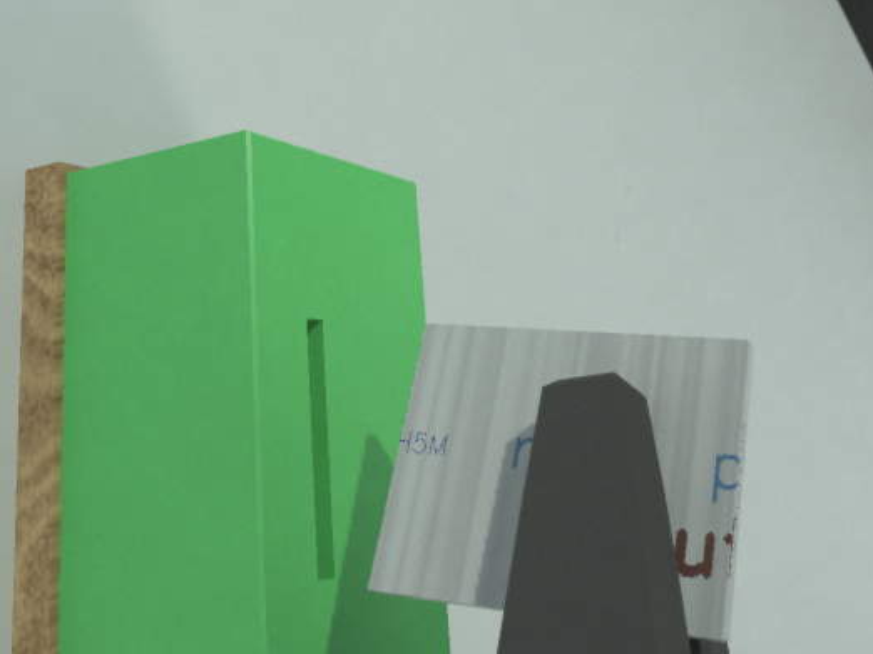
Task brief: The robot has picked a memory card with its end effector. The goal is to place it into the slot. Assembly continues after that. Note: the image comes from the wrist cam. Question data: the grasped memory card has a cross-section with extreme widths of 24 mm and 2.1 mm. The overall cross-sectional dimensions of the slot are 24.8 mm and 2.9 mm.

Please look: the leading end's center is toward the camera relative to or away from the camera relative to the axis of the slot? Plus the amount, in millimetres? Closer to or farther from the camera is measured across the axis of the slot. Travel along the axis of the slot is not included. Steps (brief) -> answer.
Leading end at [401, 452], slot at [320, 445]
Gap along the axis ≈ 11.7 mm
Pushed straight in, it lands at [296, 465]
Its miss has a component of 25.3 px toward the camera
Scale that way ≈ 5.91 px/mm
Offset = 25.3 / 5.91 = 4.3 mm
So: Toward, 4.3 mm
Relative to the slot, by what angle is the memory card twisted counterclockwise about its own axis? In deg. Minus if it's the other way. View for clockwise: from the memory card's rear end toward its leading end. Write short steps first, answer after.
Across its leading end, its midline runs from [371, 591] to [428, 326]
Matched to the slot, that would run from [389, 591] to [413, 320]
So it's rolled about 16° clockwise
So: -16
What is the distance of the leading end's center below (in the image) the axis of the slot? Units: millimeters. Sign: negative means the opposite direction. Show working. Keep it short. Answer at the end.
Leading end at [401, 452], slot at [320, 445]
Gap along the axis ≈ 11.7 mm
Pushed straight in, it lands at [296, 465]
Its miss has a component of 17.3 px down in the image
Scale that way ≈ 10.73 px/mm
Offset = 17.3 / 10.73 = 1.6 mm
So: 1.6
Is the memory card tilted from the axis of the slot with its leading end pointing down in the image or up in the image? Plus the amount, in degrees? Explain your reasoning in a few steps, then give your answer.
Leading end at [401, 452]
30 mm back along its center line: [716, 482]
If it were straight, that would be at [709, 413]
The difference has a component of 70.0 px down in the image
At about 12.56 px/mm, that's 70.0 / 12.56 = 5.6 mm
Its rear end leans asin(5.6 / 30) = 11° that way, so its leading end points up in the image
So: Up, 11°
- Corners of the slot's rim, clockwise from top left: [306, 318], [322, 319], [334, 578], [318, 581]
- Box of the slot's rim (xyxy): [306, 318, 334, 581]
